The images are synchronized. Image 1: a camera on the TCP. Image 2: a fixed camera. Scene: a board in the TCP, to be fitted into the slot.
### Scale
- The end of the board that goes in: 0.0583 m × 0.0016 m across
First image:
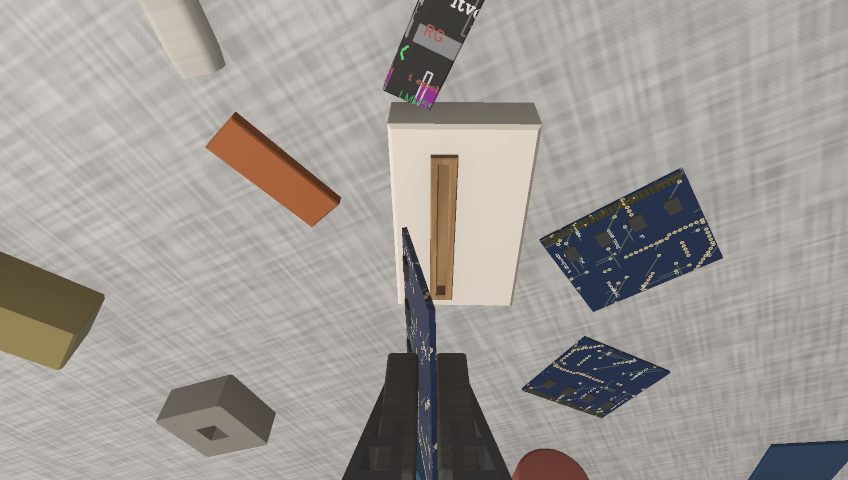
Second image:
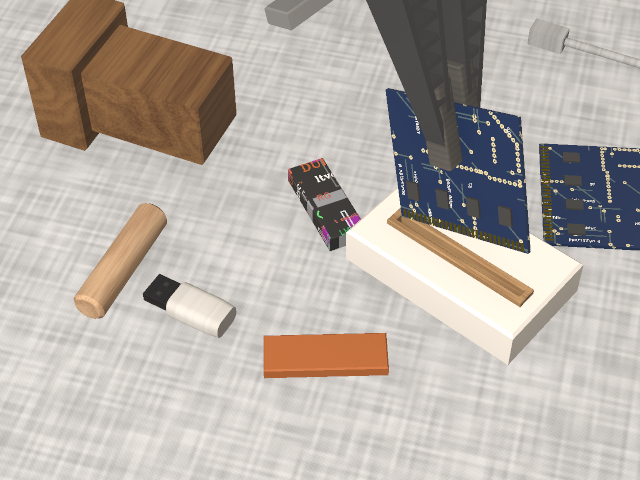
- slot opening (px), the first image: [442, 238]
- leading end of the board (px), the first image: [408, 311]
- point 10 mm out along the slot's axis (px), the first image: [442, 256]
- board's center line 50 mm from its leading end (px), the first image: [431, 414]
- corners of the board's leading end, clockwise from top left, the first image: [401, 230], [407, 229], [413, 382], [408, 382]
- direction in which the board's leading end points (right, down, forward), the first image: [-0.15, -0.35, 0.93]
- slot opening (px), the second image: [458, 253]
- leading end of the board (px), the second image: [463, 233]
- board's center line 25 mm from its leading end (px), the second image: [457, 174]
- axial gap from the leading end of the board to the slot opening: 28.1 mm
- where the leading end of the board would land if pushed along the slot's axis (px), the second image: [457, 281]
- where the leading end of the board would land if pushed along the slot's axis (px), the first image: [411, 254]
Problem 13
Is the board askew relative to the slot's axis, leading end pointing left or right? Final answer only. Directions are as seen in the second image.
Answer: right
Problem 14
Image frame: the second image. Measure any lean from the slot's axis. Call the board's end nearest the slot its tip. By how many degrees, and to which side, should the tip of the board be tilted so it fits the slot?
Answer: 11° to the left
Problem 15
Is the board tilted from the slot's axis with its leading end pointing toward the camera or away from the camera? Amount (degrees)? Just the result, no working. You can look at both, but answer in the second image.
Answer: toward, 19 degrees
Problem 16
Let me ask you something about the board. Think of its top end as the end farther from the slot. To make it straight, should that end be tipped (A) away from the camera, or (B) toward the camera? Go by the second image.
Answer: B
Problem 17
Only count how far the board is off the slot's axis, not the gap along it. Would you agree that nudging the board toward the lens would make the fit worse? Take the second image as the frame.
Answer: Yes
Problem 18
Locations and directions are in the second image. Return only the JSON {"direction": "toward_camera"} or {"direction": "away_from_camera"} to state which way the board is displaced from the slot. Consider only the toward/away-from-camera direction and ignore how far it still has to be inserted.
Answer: {"direction": "toward_camera"}
